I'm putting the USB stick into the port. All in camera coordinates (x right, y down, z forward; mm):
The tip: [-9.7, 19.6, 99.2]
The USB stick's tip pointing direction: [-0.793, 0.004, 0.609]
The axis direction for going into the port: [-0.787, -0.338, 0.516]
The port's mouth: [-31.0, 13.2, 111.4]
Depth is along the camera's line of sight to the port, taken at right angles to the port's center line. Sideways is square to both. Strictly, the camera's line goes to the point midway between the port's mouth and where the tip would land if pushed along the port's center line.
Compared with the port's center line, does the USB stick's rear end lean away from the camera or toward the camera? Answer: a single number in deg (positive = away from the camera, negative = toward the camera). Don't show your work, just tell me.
-13.5

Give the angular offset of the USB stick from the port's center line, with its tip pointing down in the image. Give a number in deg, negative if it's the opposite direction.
15.5

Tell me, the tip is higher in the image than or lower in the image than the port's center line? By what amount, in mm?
higher, 3 mm
